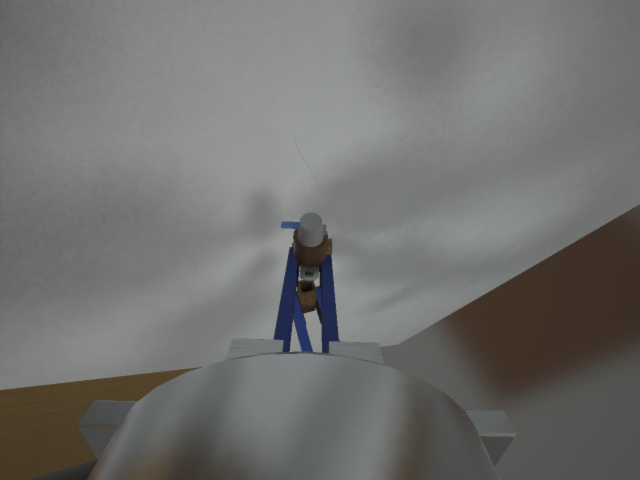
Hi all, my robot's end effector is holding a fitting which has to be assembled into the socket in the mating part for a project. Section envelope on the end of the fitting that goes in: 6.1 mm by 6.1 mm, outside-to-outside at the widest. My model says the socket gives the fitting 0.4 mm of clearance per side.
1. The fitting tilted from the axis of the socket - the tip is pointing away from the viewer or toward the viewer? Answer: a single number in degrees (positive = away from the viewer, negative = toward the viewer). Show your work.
Tip at (309, 276)
30 mm back along its center line: (310, 240)
If it were straight, that would be at (310, 241)
The difference has a component of 0.7 px away from the viewer
At about 1.62 px/mm, that's 0.7 / 1.62 = 0.4 mm
Its back end leans asin(0.4 / 30) = 1° that way, so its tip points toward the viewer
Answer: -1
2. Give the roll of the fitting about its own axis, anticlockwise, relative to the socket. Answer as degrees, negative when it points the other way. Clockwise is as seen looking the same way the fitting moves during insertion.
-19
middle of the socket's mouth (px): (306, 286)
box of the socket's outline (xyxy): [299, 279, 314, 292]
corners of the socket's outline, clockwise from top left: (299, 282), (310, 279), (314, 289), (302, 292)
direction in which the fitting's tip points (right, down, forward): [-0.05, 0.67, 0.74]
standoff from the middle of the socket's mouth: 9.8 mm
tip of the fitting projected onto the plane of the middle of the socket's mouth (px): (308, 286)
